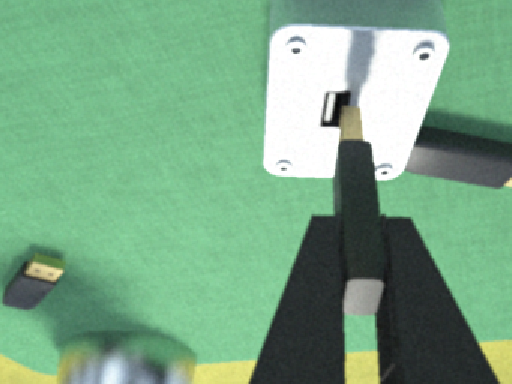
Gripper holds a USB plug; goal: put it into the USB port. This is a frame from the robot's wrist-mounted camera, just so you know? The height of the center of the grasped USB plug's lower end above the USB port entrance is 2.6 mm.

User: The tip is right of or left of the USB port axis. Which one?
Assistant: right

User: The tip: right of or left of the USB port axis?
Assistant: right

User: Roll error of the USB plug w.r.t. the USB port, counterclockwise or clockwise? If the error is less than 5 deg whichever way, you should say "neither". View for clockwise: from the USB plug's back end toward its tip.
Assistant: neither

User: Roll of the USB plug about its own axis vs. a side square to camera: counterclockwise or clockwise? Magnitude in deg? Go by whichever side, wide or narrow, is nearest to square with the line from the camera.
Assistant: clockwise, 9.3 deg

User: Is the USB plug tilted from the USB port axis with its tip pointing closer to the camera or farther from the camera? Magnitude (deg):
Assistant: farther, 7.7 deg

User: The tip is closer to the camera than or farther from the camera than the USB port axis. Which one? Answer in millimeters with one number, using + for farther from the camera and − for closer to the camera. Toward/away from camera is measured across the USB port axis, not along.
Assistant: +2.7

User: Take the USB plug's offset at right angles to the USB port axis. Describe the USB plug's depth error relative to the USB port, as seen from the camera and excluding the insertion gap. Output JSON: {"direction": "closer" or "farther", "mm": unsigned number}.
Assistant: {"direction": "farther", "mm": 2.7}
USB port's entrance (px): [333, 110]
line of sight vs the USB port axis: 49.1 deg
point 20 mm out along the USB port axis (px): [337, 180]
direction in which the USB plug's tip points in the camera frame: [0.04, -0.74, 0.68]
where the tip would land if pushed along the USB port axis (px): [348, 116]
